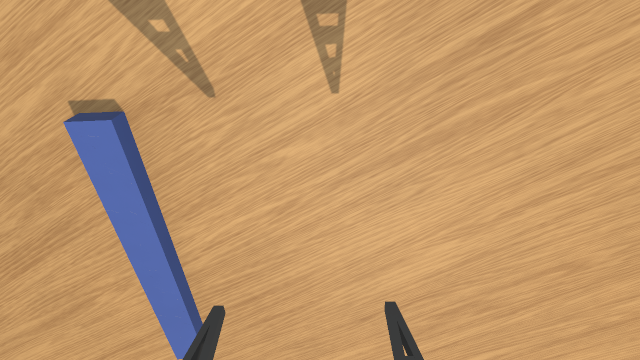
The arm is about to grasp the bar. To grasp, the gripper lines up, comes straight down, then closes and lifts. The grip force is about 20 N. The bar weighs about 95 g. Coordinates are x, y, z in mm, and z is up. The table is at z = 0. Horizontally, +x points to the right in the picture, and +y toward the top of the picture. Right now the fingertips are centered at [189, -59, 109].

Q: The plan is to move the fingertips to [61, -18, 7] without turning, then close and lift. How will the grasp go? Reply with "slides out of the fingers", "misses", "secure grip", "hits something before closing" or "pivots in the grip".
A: secure grip
